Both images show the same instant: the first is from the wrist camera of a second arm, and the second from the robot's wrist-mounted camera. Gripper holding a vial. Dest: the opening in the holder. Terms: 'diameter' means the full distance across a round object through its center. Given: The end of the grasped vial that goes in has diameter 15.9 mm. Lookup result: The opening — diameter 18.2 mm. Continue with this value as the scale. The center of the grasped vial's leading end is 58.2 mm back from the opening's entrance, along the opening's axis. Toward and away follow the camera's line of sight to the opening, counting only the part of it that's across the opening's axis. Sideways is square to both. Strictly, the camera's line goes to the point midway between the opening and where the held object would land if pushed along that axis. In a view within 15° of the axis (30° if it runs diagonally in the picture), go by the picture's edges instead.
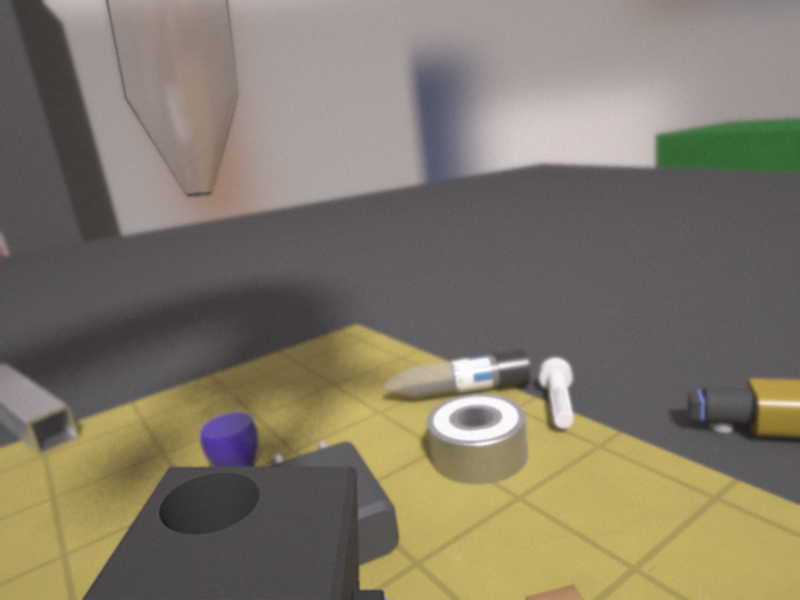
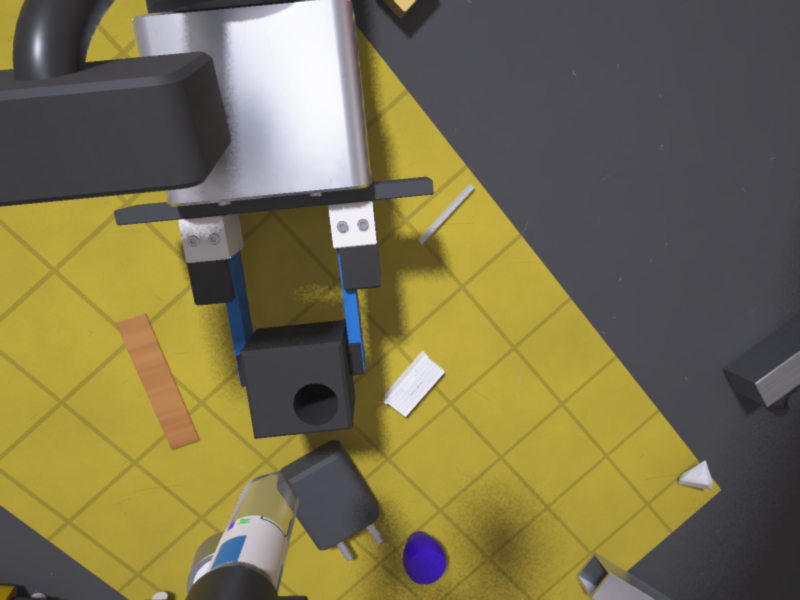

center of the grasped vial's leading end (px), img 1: (199,194)

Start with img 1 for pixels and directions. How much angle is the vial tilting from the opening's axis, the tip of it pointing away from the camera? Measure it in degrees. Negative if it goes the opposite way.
+3
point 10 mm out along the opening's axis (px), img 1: (204,455)

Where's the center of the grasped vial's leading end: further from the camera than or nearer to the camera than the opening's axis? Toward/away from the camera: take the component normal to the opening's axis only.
nearer

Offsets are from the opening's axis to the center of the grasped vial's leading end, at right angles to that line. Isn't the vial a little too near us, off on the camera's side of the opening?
Yes

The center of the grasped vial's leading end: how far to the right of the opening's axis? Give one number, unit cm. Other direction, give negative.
+0.38

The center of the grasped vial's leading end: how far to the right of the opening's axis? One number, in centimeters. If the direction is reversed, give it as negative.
+0.38
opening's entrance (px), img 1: (210,501)
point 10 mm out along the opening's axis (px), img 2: (313,415)
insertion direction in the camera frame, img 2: [-0.04, -0.23, 0.97]
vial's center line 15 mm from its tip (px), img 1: (183,91)
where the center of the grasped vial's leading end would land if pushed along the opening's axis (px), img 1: (233,510)
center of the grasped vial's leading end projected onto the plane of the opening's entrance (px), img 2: (302,399)
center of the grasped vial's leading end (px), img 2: (277,477)
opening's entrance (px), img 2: (315,404)
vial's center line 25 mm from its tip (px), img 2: (262,522)
